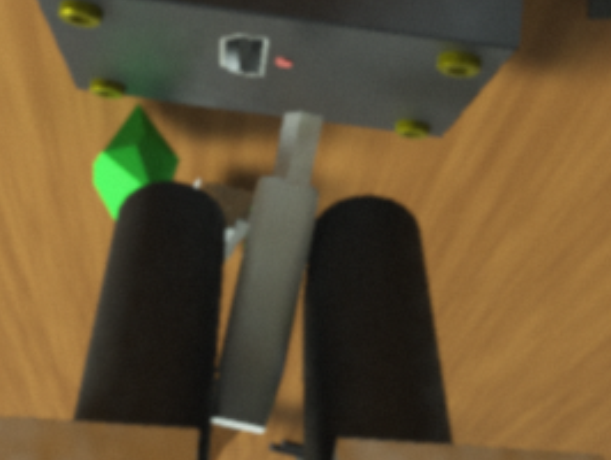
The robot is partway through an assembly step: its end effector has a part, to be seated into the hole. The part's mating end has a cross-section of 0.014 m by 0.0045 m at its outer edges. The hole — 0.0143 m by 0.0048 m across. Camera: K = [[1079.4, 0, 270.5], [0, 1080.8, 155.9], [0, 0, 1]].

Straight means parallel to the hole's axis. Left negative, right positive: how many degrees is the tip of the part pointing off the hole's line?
5°
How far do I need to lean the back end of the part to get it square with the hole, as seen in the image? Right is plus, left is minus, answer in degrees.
5°
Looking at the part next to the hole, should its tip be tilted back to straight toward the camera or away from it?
Its tip should be tilted back toward the camera.
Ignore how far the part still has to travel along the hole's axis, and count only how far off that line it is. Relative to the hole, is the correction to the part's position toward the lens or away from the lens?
Toward the lens
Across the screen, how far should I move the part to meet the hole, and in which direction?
8 mm to the left
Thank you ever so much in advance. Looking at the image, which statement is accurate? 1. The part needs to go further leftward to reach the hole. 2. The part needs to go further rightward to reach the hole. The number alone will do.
1
